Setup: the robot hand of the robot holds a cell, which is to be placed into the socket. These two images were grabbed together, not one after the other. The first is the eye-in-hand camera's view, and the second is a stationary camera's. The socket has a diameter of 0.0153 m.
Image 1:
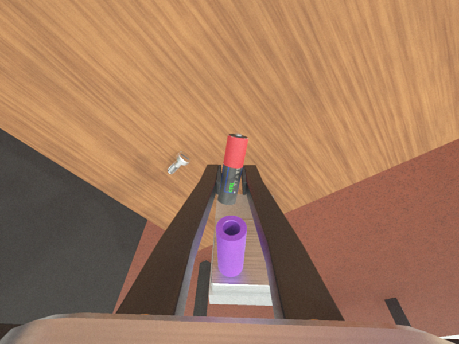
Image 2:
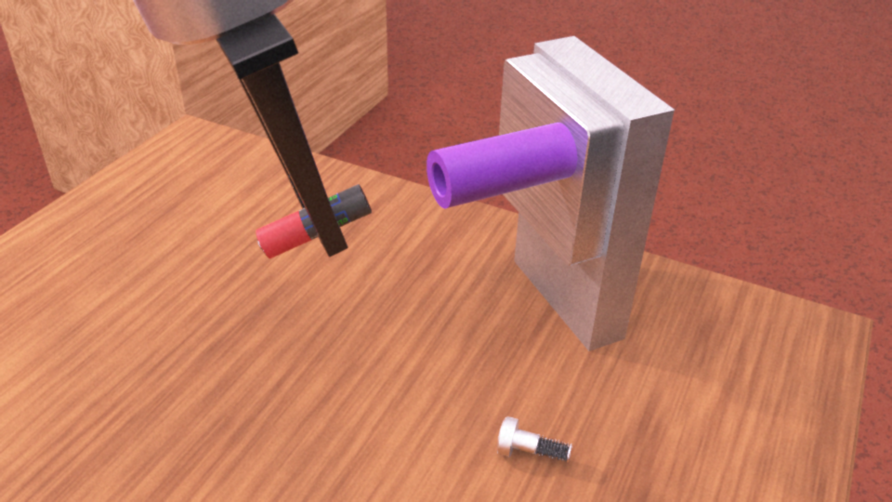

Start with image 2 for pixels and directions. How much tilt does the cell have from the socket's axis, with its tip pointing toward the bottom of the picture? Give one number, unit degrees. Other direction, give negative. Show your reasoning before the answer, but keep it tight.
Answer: Tip at (365,198)
50 mm back along its center line: (262,244)
If it were straight, that would be at (254,224)
The difference has a component of 21.5 px toward the bottom of the picture
At about 2.32 px/mm, that's 21.5 / 2.32 = 9.3 mm
Its tail end leans asin(9.3 / 50) = 11° that way, so its tip points toward the top of the picture
So: -11
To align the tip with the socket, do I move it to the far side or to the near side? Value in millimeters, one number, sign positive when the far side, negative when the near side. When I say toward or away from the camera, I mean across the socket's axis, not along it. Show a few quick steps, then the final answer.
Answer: Image 2: tip at (365,198), socket at (438,179)
Image 1: tip at (226,200), socket at (231,227)
Let g be the gap along the axis, d the offset away from image 2's camera, and s the offset downward in image 2
s ≈ 0.4 mm
In image 2 it looks 33.3 mm out along the axis: 0.93 g + 0.36 d = 33.3
In image 1 it looks -4.2 mm across the axis (right is positive): 0.8 d - 0.6 s = -4.2
Solving: g = 37.7 mm, d = -4.9 mm
So: 4.9
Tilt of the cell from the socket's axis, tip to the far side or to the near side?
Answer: near side
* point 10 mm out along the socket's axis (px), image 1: (231,220)
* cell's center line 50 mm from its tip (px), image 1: (238,135)
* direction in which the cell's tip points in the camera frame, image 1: [-0.16, 0.92, 0.36]
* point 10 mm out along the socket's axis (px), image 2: (418,184)
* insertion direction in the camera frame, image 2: [0.91, -0.25, 0.34]
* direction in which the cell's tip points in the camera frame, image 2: [0.91, -0.41, 0.00]
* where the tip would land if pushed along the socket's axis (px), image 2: (442,179)
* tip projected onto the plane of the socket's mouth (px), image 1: (226,229)
